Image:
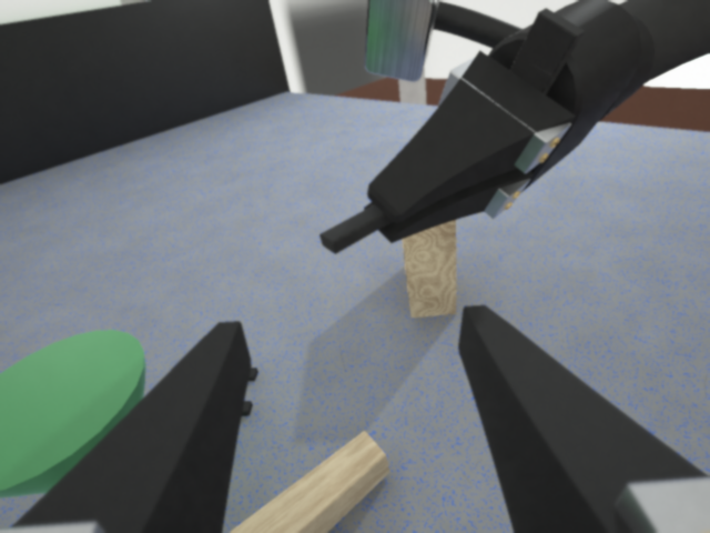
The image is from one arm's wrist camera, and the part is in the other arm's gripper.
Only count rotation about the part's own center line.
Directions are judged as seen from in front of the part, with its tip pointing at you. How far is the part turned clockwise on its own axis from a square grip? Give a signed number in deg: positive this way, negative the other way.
-29.5
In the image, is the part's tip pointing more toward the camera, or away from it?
toward
